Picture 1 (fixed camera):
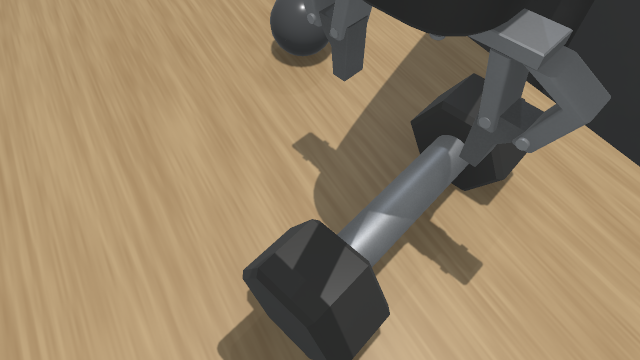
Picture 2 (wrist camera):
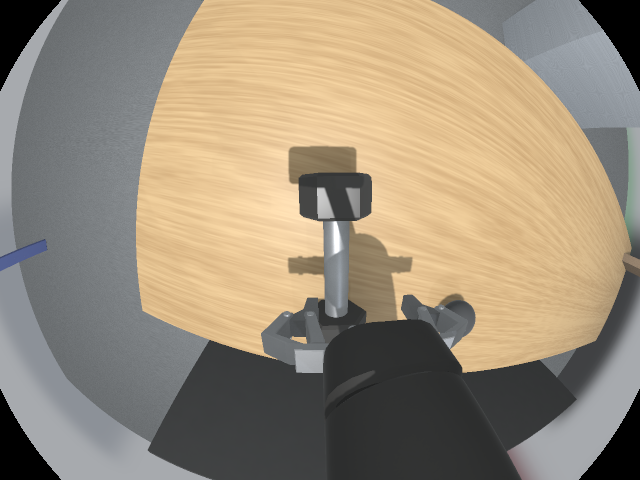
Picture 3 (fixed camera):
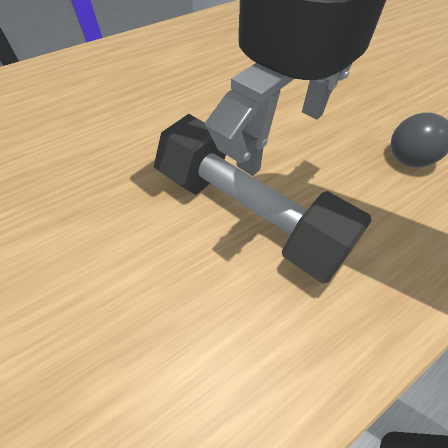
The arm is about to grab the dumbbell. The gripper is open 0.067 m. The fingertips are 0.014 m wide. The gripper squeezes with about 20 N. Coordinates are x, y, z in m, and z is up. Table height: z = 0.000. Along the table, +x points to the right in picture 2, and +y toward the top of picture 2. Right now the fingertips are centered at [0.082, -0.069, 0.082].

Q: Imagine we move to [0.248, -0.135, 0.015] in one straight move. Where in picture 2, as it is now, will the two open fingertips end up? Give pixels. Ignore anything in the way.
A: [445, 313] and [481, 307]

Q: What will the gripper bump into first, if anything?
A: The ball

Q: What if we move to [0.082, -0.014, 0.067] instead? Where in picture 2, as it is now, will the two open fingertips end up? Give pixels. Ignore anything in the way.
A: [317, 228] and [403, 229]

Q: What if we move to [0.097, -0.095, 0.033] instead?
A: [333, 301] and [396, 298]

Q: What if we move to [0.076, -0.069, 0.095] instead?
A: [310, 315] and [401, 311]

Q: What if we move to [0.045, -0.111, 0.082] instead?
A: [275, 344] and [353, 344]

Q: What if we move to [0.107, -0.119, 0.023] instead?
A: [341, 314] and [398, 311]

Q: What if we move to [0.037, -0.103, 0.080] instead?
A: [266, 335] and [344, 337]

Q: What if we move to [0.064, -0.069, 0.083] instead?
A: [294, 306] and [381, 304]

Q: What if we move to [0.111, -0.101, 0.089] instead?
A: [354, 341] and [428, 333]
